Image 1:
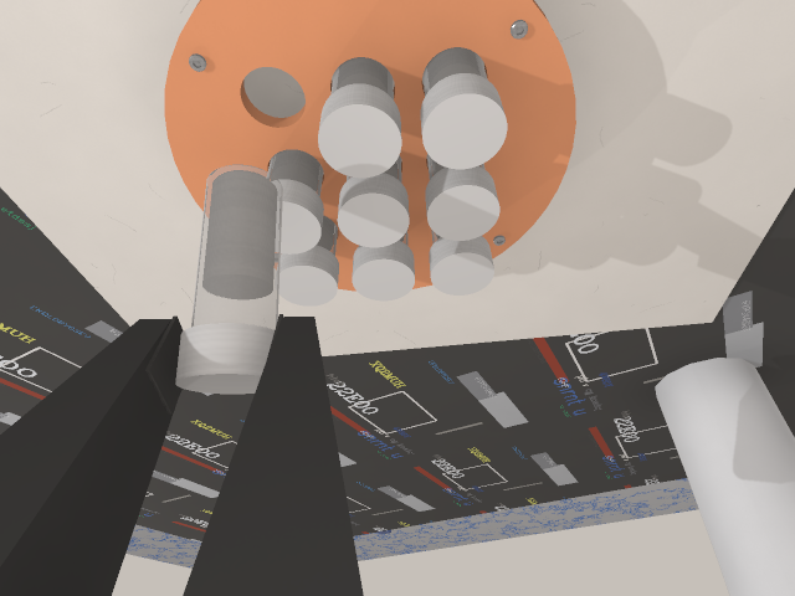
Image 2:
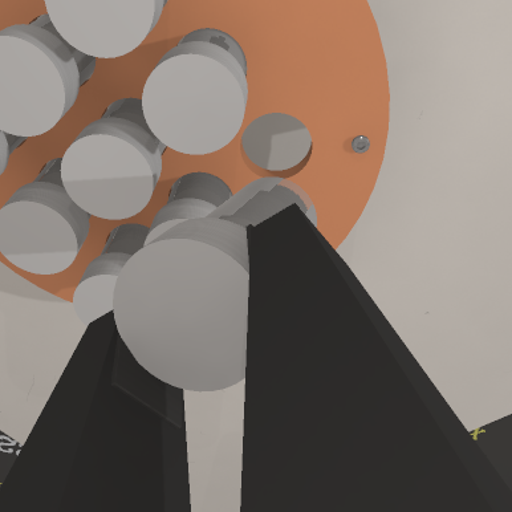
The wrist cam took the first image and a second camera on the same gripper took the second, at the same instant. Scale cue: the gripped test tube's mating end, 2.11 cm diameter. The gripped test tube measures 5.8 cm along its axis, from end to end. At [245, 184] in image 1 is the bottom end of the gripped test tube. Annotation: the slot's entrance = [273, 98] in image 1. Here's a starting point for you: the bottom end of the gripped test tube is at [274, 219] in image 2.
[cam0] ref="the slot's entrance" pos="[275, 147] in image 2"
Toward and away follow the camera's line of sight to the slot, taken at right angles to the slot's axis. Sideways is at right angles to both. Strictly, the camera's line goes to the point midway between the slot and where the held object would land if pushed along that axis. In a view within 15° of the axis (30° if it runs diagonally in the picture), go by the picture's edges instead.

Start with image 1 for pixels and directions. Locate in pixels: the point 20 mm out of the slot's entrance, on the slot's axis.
[264, 130]

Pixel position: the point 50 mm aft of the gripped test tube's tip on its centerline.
[233, 351]

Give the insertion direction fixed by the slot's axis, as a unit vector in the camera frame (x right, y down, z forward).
[-0.02, -0.77, 0.64]

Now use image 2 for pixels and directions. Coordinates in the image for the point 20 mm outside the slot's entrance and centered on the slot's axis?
[274, 175]

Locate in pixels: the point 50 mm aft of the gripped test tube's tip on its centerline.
[205, 297]

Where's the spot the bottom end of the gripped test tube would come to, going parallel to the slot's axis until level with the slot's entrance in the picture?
[278, 142]

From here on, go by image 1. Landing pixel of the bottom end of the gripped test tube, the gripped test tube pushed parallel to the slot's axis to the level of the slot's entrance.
[269, 101]

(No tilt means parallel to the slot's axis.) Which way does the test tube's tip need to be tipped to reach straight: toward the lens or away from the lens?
Away from the lens, by 16°.

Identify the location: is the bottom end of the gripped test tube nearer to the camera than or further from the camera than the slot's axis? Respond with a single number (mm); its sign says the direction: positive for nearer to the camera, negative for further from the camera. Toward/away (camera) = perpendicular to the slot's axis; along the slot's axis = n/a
-2

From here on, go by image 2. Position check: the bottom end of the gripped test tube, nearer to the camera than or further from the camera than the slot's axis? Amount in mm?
nearer, 2 mm

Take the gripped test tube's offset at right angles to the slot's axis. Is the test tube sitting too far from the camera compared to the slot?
No
